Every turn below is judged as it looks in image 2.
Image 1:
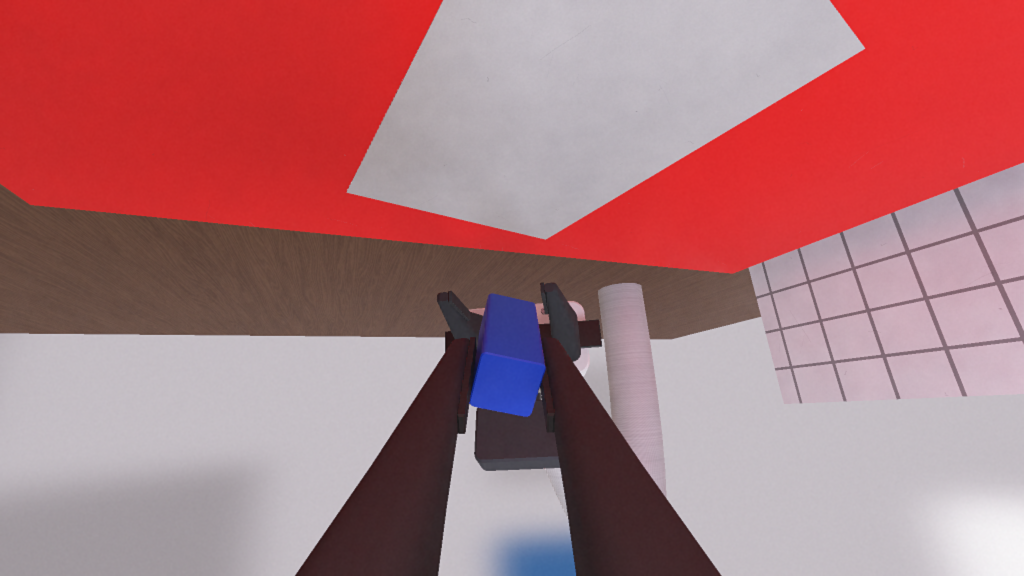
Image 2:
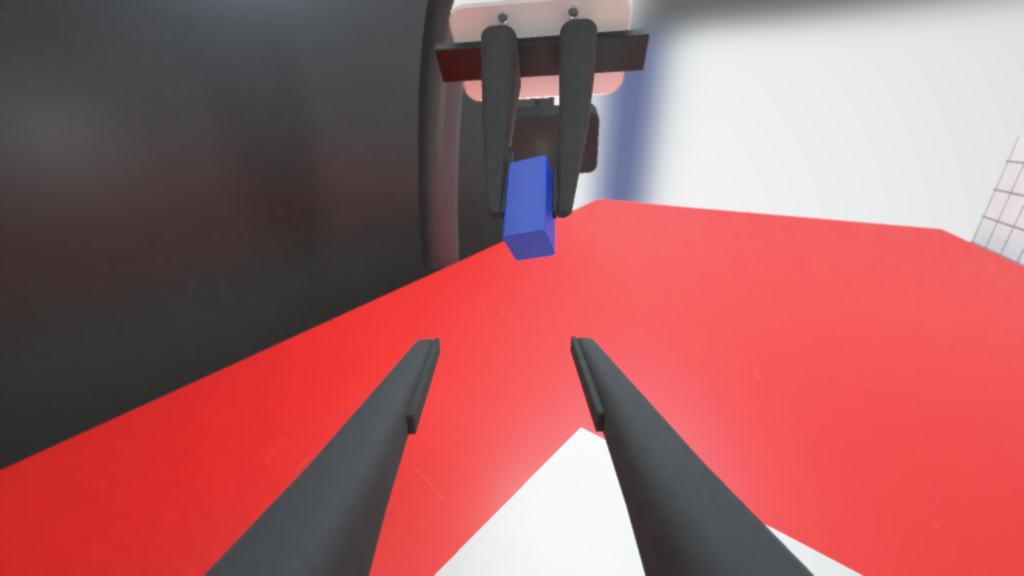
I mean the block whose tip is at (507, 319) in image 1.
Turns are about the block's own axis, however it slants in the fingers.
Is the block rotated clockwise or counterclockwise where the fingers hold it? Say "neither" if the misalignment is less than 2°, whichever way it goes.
counterclockwise
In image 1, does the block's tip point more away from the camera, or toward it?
away
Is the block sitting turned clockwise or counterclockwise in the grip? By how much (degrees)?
counterclockwise, 13.8°
